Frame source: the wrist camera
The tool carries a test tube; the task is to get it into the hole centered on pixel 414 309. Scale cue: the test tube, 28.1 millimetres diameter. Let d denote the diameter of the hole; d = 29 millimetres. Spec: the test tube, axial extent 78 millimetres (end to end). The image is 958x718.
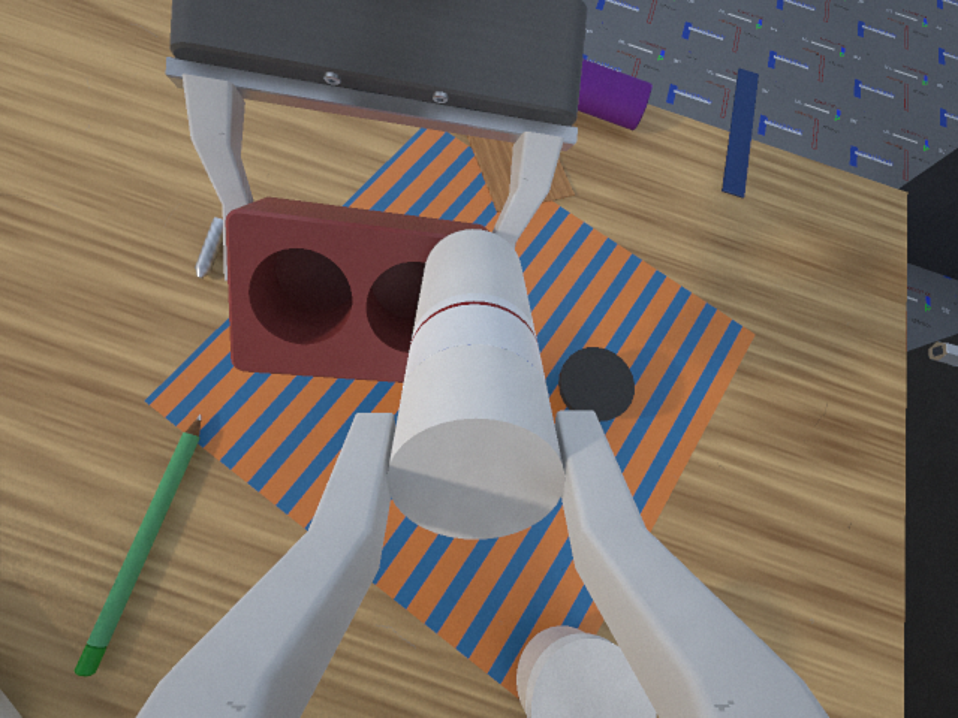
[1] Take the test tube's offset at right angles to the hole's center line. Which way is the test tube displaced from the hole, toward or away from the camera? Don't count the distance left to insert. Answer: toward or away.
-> toward
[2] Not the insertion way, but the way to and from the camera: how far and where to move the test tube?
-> 5.6 mm farther from the camera
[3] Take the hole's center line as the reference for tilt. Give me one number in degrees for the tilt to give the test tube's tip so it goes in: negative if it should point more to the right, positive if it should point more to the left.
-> +11°
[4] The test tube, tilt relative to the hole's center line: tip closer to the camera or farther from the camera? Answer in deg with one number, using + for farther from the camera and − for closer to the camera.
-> -9
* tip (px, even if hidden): (473, 275)
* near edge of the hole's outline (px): (398, 264)
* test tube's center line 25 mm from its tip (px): (473, 318)
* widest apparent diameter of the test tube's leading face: 87 px
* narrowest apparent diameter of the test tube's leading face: 80 px
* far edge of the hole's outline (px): (429, 350)
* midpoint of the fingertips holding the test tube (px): (475, 433)
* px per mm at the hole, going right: 3.3
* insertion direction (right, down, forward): [-0.13, -0.39, 0.91]
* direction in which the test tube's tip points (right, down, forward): [0.01, -0.57, 0.82]
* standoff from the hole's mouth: 4.8 mm
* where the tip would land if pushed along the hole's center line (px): (470, 271)
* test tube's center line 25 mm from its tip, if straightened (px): (488, 299)
